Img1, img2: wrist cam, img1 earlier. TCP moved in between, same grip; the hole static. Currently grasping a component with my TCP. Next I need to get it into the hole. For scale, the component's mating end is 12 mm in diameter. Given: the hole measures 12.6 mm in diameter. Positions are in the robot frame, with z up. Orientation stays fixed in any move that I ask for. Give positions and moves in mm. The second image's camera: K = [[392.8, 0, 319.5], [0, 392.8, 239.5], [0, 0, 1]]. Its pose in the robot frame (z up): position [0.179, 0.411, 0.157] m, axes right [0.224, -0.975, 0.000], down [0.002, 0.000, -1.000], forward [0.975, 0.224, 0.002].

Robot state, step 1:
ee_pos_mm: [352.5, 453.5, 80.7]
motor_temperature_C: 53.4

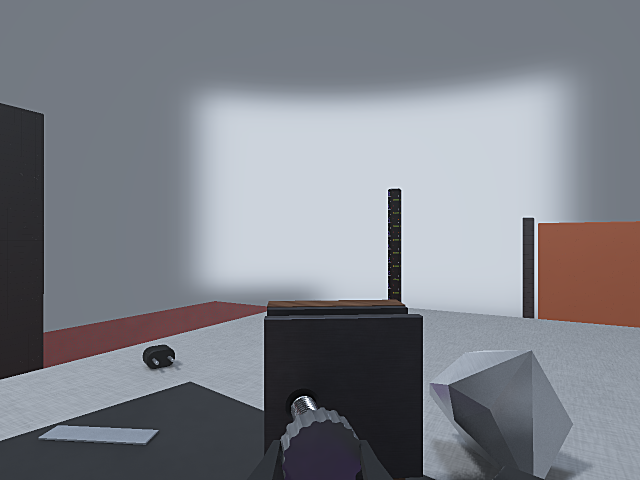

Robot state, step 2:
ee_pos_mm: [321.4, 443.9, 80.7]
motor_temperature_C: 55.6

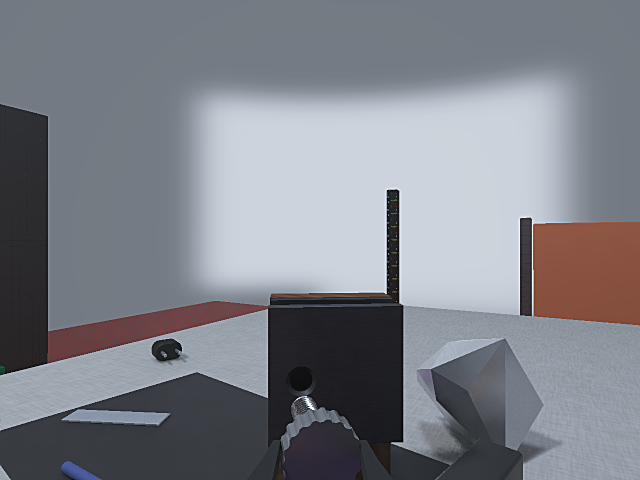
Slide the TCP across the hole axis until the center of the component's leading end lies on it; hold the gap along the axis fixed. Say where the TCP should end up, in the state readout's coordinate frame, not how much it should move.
[321.4, 444.0, 80.5]

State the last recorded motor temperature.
55.6 C

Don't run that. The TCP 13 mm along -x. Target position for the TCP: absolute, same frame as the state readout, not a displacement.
[308.4, 443.9, 80.7]
